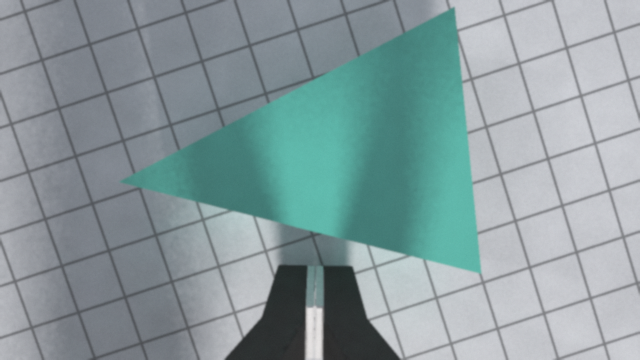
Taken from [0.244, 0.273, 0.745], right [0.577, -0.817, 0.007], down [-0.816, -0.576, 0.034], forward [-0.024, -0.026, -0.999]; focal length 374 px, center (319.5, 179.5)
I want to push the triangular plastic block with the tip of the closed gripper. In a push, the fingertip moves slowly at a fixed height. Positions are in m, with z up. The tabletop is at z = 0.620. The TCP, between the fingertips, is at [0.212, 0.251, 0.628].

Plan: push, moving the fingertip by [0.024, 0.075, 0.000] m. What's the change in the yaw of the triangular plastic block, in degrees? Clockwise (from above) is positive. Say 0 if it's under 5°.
31

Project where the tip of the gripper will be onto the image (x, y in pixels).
[162, 91]

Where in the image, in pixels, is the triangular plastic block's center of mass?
[347, 156]

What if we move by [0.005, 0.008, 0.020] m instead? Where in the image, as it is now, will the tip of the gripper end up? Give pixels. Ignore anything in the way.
[301, 284]
